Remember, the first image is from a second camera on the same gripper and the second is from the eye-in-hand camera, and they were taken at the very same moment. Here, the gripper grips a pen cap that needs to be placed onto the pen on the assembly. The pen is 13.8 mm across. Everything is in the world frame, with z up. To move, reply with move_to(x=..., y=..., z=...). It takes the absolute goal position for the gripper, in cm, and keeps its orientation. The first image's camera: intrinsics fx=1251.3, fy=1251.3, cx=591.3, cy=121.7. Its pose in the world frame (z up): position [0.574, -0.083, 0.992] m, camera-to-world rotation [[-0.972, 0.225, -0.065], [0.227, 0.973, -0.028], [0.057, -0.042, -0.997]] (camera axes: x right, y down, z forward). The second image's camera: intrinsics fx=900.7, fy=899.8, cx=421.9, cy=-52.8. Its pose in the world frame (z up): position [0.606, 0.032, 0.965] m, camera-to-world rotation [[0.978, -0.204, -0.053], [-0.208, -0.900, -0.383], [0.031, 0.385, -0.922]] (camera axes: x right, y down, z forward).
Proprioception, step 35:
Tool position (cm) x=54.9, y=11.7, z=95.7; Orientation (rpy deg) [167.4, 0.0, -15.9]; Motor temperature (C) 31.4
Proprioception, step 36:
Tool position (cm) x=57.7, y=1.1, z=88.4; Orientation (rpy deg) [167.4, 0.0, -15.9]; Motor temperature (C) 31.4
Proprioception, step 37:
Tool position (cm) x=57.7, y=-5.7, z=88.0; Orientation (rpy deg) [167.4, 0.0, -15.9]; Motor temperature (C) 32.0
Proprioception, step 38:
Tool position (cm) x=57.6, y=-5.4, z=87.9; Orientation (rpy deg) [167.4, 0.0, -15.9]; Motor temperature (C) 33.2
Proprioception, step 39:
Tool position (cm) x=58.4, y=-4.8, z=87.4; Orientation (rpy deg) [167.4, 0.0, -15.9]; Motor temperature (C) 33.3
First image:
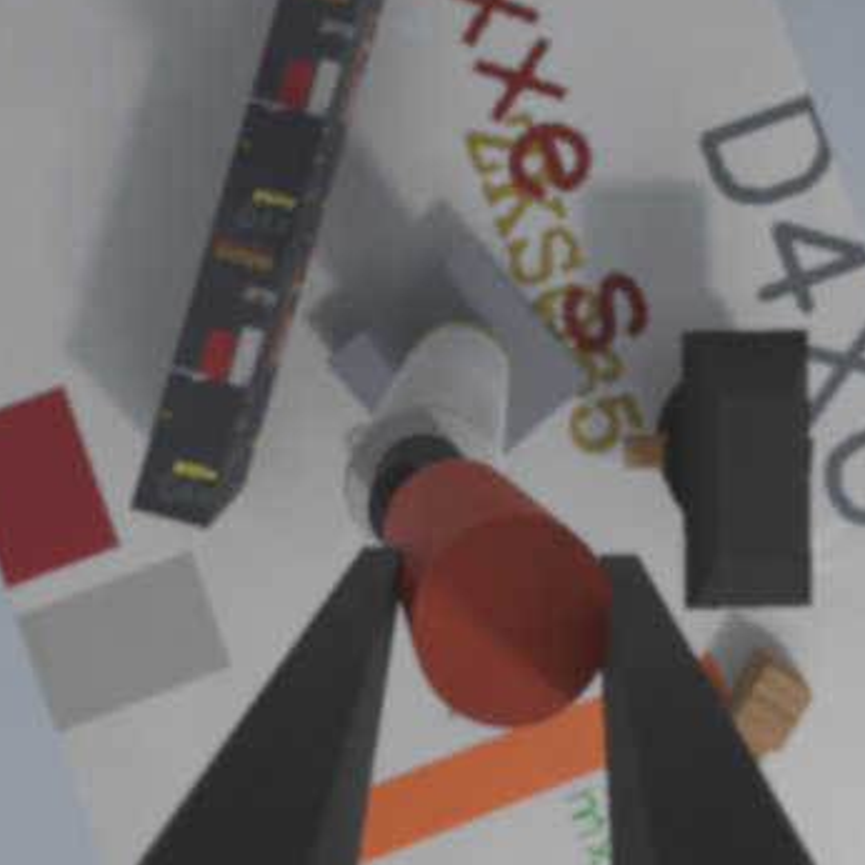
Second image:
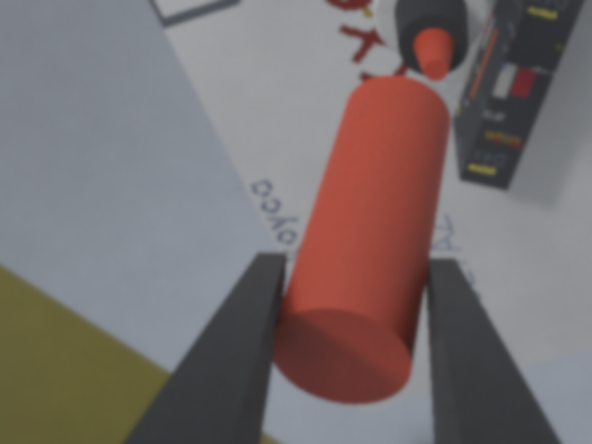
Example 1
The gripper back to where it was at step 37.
move_to(x=57.7, y=-5.7, z=88.0)
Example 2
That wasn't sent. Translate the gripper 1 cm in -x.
move_to(x=57.4, y=-4.8, z=87.4)
